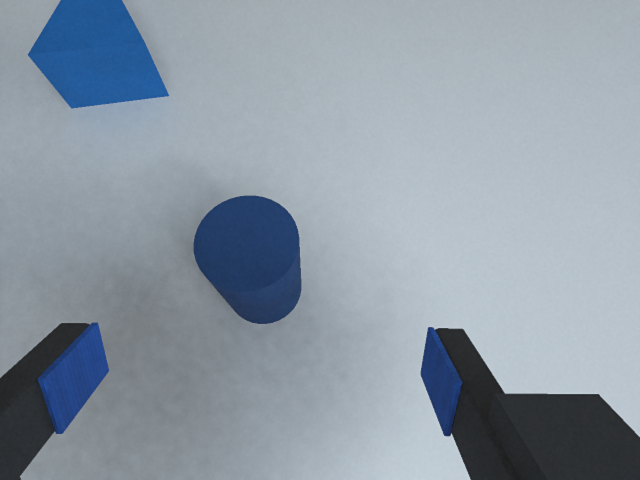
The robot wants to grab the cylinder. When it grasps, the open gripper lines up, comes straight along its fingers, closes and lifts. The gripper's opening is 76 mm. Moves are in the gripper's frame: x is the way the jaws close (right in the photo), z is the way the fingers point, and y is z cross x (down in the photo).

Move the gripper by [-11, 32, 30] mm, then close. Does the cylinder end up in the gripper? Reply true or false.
false
